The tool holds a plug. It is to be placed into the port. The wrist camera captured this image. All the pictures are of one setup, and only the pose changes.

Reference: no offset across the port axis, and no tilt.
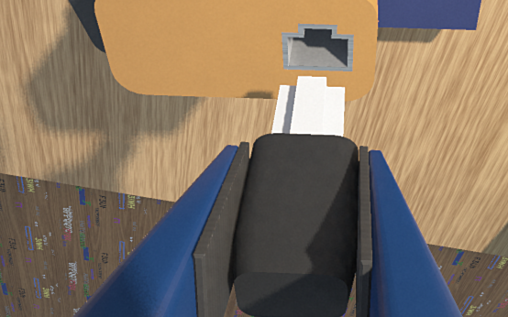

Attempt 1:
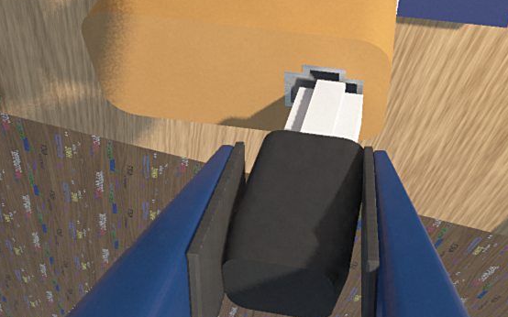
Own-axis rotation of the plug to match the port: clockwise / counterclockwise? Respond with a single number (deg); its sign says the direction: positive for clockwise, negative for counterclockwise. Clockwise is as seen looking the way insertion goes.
2
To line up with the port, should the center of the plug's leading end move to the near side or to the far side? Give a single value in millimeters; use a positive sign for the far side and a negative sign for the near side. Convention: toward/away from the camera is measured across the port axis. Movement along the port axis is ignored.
-1.4
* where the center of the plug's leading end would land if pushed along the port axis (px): (331, 100)
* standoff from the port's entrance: 1.1 mm

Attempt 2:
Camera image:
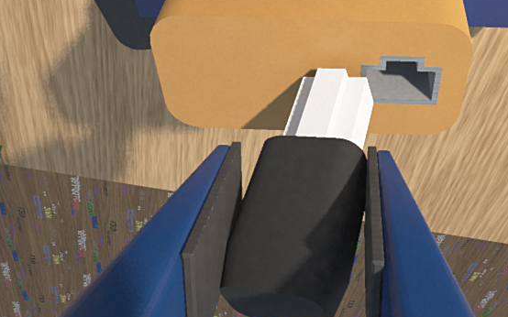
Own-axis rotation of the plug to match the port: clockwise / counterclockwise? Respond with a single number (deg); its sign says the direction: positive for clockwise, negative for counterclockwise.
13
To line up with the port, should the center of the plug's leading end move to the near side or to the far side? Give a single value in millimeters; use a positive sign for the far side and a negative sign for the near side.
0.6
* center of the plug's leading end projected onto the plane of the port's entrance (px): (339, 82)
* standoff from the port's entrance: 1.5 mm

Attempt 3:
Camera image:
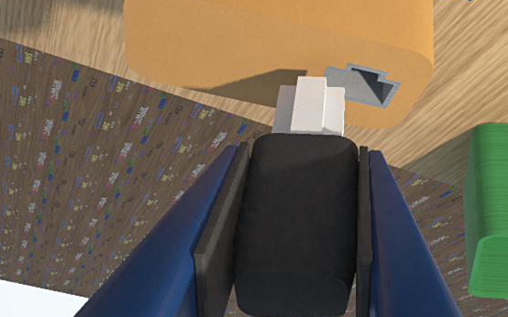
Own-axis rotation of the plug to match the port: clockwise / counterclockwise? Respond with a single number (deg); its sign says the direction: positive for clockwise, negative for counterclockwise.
15
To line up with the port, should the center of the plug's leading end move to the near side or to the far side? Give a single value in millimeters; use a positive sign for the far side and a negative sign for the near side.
1.6
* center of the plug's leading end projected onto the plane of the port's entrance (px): (315, 78)
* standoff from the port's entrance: 4.8 mm

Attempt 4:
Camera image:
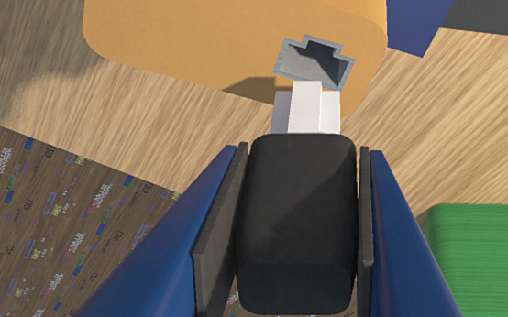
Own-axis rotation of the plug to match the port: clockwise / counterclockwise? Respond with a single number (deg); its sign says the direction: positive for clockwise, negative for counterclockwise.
19
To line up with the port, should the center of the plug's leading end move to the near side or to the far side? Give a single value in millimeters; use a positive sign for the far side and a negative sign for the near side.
-1.9
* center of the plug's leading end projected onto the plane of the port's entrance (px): (312, 73)
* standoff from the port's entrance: 8.9 mm

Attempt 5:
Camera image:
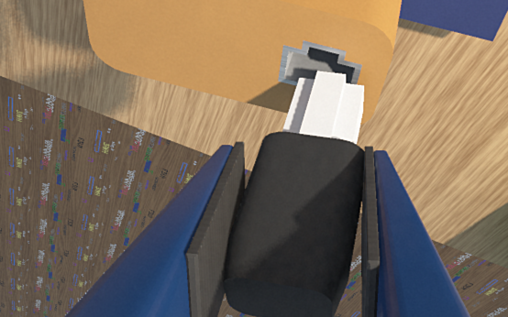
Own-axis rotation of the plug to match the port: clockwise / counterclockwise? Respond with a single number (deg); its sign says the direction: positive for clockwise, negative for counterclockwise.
10
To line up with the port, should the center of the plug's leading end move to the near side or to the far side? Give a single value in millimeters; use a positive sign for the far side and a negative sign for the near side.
-2.1
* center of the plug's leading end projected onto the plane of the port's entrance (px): (334, 85)
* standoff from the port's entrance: 2.2 mm

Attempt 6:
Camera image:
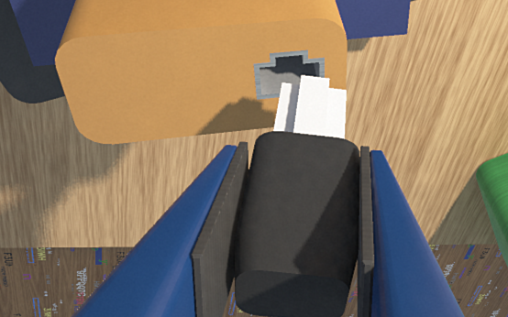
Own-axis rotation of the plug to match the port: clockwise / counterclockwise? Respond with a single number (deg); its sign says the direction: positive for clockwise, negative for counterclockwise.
-6
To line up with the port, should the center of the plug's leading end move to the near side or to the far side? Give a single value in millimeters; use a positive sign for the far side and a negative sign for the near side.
4.9
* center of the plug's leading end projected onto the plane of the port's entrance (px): (303, 56)
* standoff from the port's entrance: 13.5 mm

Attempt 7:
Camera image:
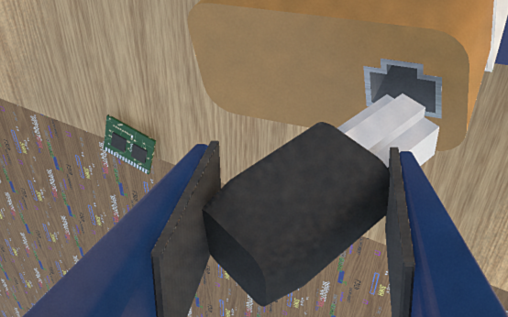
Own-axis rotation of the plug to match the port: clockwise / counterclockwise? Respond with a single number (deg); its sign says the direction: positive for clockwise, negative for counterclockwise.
-7
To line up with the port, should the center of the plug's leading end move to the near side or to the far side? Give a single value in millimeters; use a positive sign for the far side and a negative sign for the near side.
-1.9
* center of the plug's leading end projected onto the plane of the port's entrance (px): (417, 107)
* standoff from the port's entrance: 4.6 mm
